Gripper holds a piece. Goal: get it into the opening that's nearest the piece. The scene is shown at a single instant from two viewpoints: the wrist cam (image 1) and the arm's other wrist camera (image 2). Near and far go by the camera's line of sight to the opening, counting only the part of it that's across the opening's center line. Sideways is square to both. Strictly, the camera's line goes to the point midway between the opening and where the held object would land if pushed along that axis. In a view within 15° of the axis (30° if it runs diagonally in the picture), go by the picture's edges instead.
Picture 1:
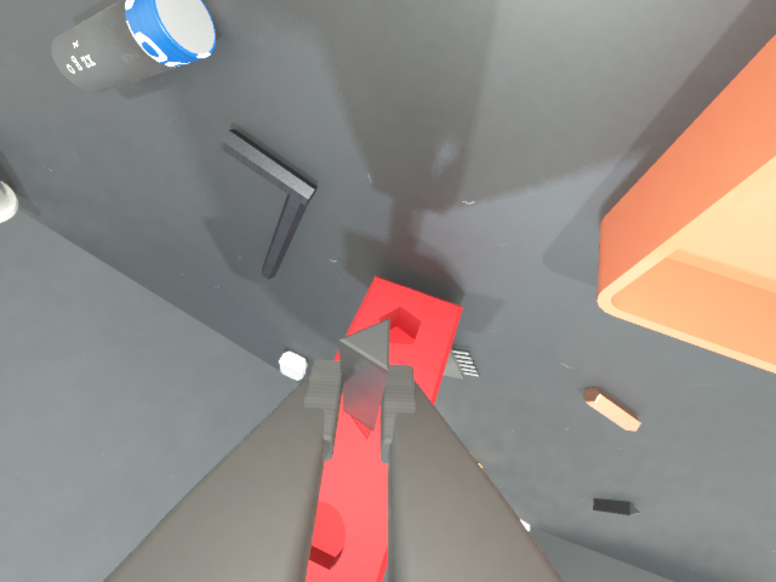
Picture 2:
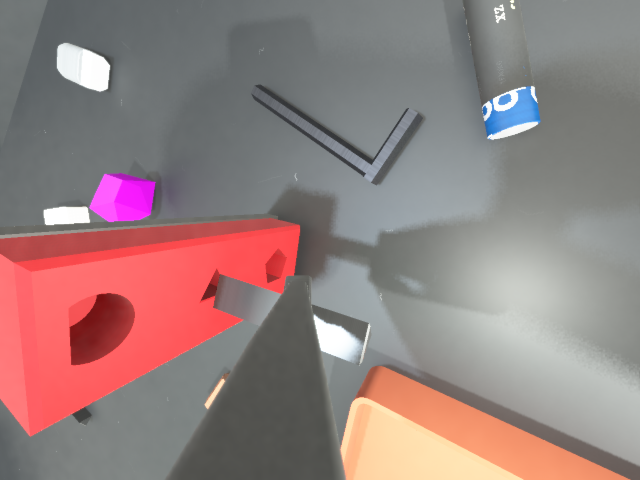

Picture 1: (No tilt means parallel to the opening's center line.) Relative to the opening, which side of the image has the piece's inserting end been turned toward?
Left
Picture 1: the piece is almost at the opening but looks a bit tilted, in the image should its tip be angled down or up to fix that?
its tip should be angled up.
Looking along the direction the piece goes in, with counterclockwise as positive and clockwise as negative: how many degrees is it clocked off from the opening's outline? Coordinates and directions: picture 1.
19.0°
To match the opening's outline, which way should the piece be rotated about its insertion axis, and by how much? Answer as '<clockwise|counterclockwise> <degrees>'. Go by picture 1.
clockwise 19.0
